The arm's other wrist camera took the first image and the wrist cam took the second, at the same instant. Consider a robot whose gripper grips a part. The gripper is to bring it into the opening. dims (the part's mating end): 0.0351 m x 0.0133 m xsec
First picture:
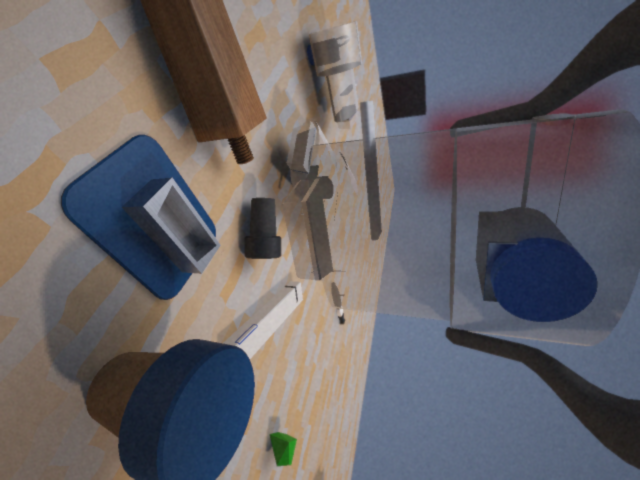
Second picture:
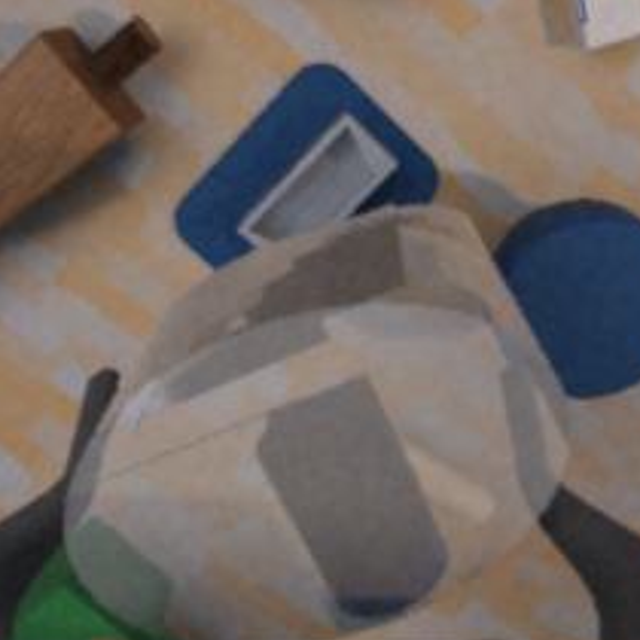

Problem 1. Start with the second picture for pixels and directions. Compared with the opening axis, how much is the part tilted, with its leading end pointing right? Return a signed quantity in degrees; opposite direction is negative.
0.1

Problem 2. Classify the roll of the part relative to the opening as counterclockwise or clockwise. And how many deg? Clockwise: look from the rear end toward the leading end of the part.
Clockwise, 21.8°

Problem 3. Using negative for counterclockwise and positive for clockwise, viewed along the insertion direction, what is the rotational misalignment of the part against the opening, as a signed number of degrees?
+21.8°

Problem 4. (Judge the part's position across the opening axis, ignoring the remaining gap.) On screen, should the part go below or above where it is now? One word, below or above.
above

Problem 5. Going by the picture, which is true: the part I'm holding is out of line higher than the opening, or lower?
lower
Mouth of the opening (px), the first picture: (187, 228)
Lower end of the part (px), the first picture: (297, 234)
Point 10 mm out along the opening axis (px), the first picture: (206, 228)
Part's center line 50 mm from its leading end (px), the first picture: (455, 236)
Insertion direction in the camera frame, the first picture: [-0.93, -0.02, 0.38]
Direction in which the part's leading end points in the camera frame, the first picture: [-0.92, -0.02, 0.38]
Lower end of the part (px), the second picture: (322, 268)
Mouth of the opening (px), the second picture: (316, 197)
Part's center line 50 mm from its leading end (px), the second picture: (317, 376)
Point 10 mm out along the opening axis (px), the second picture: (315, 207)
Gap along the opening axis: 52.5 mm
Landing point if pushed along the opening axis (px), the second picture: (324, 204)
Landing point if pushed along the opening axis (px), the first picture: (184, 233)

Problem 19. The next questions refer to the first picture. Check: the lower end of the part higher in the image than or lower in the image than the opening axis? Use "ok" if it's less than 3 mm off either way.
ok

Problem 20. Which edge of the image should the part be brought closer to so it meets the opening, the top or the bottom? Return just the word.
top
